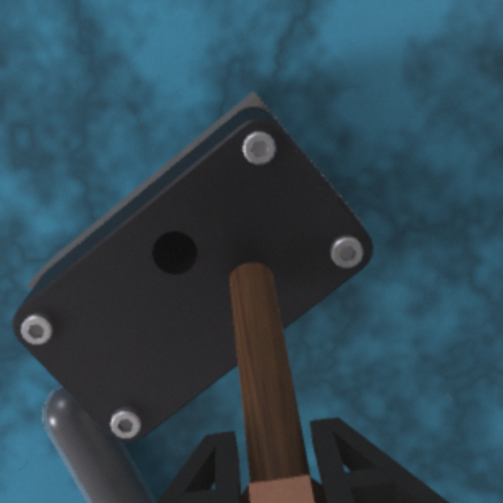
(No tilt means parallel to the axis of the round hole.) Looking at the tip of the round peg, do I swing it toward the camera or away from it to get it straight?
Away
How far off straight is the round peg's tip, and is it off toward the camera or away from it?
21°, toward the camera
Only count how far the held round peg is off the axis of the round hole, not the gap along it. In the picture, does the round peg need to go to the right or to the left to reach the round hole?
It needs to go to the left.
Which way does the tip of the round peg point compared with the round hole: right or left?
Left
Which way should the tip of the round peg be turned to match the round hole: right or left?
Right
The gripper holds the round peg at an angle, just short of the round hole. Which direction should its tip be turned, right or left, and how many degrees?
Right, 3 degrees
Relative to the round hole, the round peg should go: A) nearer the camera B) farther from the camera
A
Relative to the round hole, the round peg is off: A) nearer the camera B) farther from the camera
B
